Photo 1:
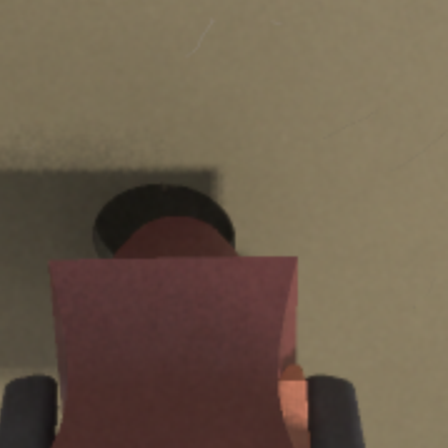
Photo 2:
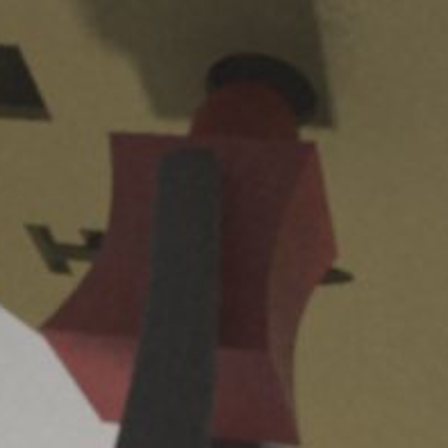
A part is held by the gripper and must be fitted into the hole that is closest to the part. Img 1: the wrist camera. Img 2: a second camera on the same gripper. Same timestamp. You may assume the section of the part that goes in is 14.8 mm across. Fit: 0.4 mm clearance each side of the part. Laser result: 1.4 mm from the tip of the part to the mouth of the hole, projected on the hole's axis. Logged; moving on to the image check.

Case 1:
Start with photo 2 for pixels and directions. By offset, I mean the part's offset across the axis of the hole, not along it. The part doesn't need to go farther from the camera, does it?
No, it doesn't.
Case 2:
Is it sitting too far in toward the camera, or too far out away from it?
Too far out away from it
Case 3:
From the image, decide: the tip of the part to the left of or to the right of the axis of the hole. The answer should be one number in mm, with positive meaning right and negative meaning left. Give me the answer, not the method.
-0.5
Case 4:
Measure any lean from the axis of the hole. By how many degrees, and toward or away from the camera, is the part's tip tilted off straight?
2 degrees, toward the camera.
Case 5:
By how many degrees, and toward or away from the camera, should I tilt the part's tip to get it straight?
2 degrees, away from the camera.
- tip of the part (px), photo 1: (177, 254)
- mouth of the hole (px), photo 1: (163, 238)
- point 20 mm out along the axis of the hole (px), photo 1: (153, 379)
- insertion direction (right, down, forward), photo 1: [0.04, -0.51, 0.86]
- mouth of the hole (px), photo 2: (260, 95)
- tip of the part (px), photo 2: (252, 109)
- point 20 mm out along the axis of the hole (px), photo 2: (225, 212)
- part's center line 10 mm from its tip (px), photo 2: (236, 168)
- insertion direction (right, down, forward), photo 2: [0.22, -0.81, 0.54]
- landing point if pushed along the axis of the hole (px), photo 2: (254, 102)
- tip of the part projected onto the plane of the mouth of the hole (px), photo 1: (177, 246)
